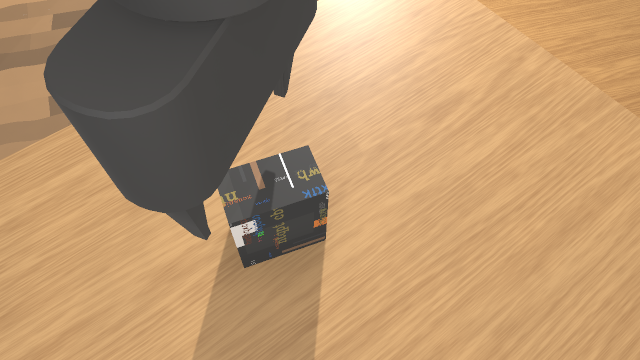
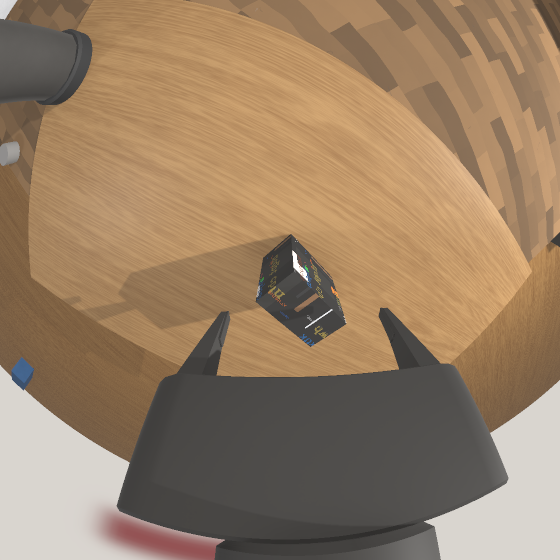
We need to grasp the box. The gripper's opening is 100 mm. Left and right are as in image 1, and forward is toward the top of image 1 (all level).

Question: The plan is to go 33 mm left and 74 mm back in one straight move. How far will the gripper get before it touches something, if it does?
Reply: All the way
